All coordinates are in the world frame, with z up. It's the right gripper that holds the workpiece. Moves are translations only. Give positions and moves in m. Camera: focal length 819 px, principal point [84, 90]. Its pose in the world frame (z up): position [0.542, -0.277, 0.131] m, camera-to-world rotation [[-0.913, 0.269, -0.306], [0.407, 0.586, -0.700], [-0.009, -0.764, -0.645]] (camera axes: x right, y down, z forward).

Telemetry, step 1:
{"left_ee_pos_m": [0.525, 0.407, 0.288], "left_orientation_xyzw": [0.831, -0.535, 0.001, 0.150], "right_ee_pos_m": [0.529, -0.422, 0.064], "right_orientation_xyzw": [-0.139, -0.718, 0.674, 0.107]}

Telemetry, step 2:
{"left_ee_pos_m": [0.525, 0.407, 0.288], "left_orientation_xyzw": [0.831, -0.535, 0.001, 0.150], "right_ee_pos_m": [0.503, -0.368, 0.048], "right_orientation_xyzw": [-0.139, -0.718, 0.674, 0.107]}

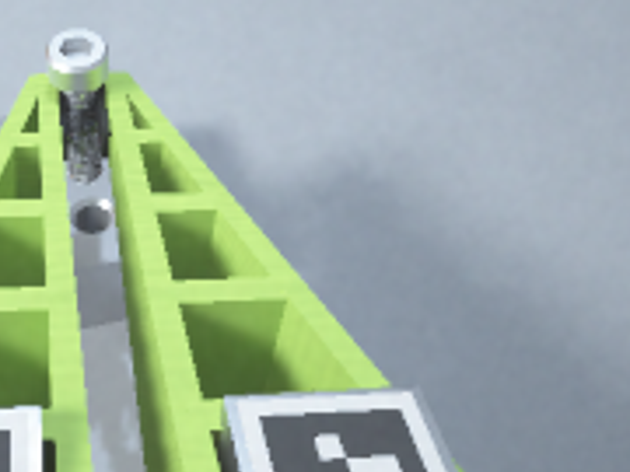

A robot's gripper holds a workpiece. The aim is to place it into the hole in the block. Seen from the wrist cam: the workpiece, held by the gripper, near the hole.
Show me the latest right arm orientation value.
[-0.139, -0.718, 0.674, 0.107]

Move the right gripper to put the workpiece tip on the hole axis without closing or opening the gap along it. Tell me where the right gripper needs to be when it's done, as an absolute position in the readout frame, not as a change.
[0.501, -0.368, 0.048]
